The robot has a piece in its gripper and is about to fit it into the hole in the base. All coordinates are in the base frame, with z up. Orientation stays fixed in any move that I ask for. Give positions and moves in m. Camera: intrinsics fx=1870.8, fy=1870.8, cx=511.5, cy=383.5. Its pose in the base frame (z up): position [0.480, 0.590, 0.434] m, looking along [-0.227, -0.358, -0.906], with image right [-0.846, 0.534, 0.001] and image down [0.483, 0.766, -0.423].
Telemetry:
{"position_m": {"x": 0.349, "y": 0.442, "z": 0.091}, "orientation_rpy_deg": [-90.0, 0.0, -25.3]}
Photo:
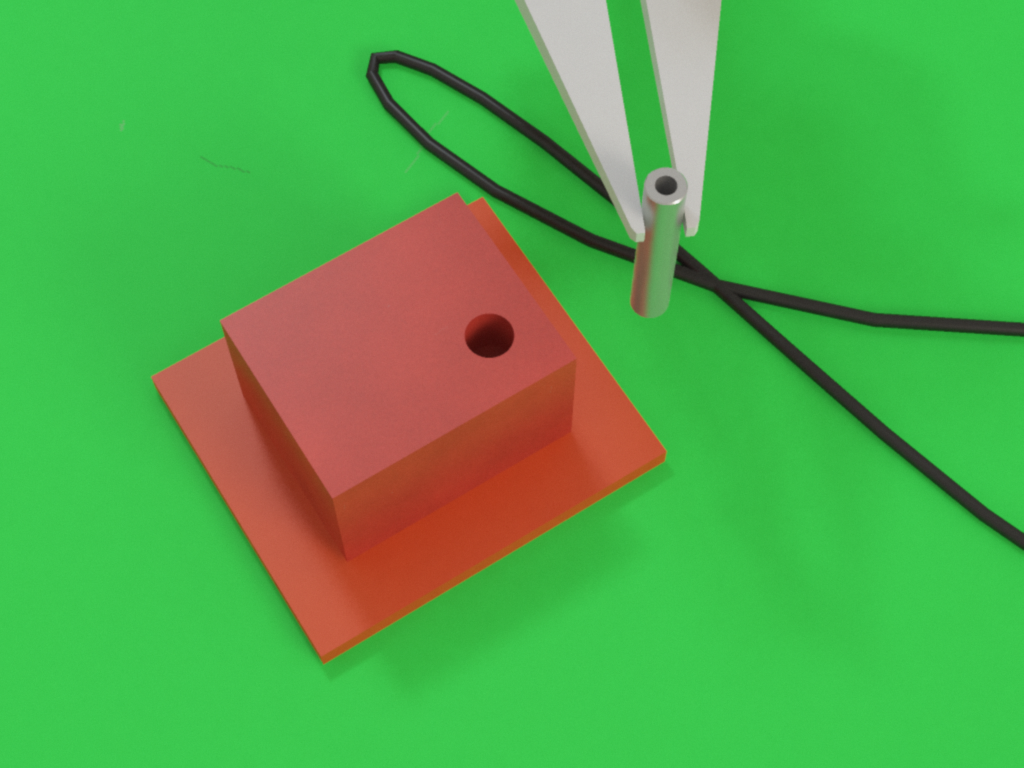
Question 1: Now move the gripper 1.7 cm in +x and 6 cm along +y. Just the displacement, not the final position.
{"x": 0.017, "y": 0.060, "z": 0.000}
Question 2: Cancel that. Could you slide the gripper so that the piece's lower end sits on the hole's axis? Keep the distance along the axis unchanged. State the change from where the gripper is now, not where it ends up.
{"x": 0.035, "y": -0.014, "z": 0.000}
